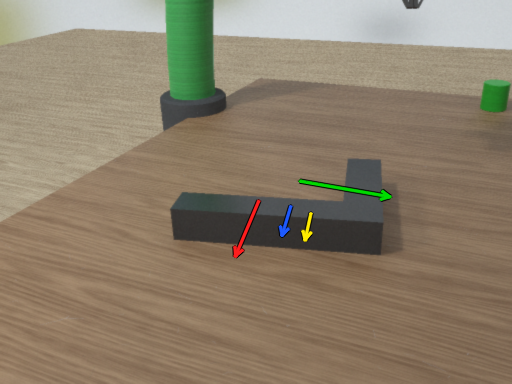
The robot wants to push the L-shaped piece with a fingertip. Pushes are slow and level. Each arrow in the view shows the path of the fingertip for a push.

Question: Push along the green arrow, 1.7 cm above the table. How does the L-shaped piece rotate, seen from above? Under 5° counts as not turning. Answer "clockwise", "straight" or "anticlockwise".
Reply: clockwise
